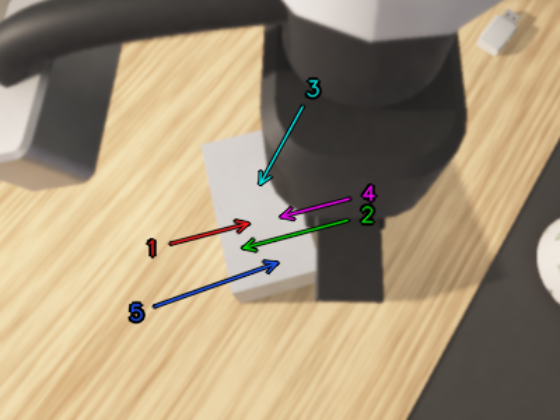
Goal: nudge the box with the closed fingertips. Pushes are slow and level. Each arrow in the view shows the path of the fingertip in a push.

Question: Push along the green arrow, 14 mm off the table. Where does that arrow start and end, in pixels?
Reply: From [347, 220] to [243, 247]

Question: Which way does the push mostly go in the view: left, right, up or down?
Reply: left

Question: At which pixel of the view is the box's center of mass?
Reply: [260, 215]

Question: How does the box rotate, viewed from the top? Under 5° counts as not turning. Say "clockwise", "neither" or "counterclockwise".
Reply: clockwise
